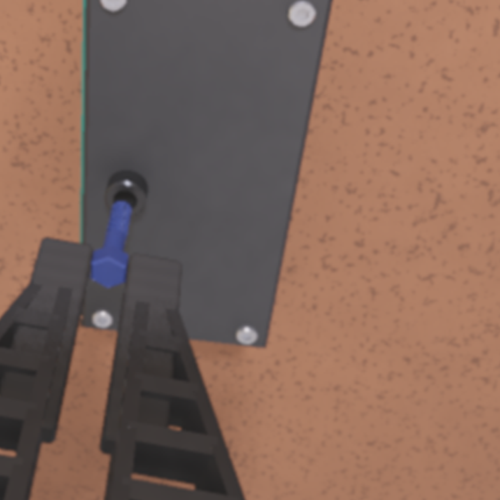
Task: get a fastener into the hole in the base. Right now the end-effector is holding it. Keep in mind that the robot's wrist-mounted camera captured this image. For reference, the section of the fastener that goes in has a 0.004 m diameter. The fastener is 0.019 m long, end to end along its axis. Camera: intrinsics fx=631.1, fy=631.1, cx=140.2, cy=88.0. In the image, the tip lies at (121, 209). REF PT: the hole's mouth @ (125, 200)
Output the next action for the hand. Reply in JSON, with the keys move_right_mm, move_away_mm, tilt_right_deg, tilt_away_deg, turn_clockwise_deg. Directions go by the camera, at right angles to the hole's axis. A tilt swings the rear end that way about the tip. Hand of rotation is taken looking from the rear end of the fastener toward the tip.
{"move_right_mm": 0.3, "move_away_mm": 0.3, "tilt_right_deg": 0, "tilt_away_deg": 0, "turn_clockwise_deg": 0}
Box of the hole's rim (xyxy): [112, 190, 137, 210]
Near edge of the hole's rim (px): (127, 190)
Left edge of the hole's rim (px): (112, 197)
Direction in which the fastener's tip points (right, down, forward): [0.10, -0.43, 0.90]
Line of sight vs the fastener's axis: 37°
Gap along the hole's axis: 4 mm
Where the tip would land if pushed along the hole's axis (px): (123, 198)
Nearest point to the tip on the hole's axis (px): (122, 210)
